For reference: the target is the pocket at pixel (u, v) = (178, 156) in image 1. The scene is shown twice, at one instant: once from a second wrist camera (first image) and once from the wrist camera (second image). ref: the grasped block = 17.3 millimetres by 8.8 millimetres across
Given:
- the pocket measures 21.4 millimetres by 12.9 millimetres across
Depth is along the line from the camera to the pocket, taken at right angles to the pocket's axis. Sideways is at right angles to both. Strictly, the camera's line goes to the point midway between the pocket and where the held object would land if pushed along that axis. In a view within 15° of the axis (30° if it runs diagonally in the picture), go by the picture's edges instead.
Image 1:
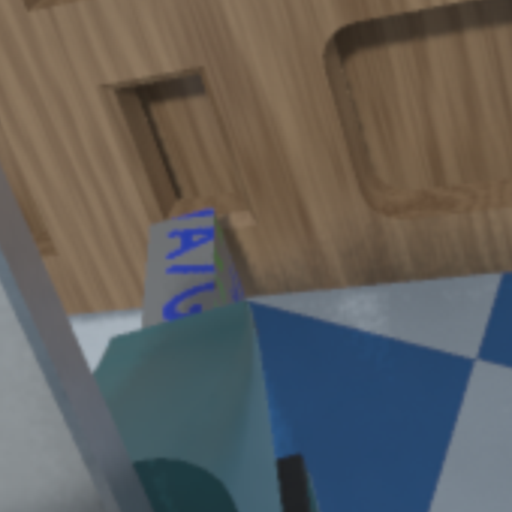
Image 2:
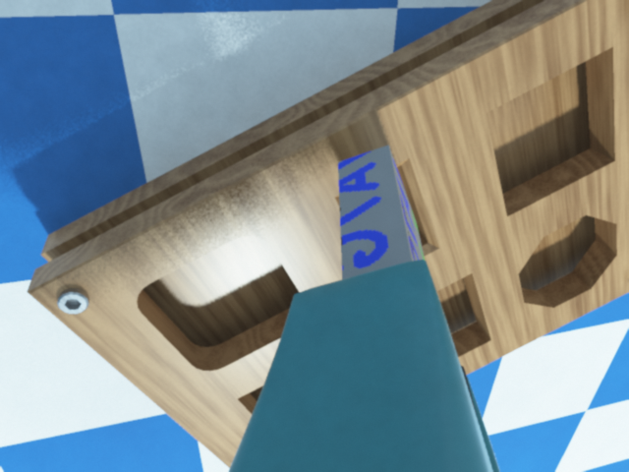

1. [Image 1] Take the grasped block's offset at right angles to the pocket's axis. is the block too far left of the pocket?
no
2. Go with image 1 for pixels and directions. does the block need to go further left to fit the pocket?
yes
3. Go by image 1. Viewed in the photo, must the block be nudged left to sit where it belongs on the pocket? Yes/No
Yes
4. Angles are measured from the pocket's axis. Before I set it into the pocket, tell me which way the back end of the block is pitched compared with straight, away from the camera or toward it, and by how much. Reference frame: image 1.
Toward the camera by 13°
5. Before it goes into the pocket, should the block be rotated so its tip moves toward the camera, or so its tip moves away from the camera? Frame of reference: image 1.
It should be rotated so its tip moves toward the camera.
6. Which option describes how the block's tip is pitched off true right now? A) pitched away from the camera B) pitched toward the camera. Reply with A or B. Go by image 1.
A
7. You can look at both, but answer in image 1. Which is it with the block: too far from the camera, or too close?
Too far from the camera, 9 mm.
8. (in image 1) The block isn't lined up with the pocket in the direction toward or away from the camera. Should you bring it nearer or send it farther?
Nearer
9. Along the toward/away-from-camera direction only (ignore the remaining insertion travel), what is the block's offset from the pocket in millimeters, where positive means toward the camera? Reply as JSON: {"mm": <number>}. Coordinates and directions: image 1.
{"mm": -9}
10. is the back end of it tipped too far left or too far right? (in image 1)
right
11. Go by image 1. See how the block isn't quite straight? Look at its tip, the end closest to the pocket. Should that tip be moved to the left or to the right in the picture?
Right
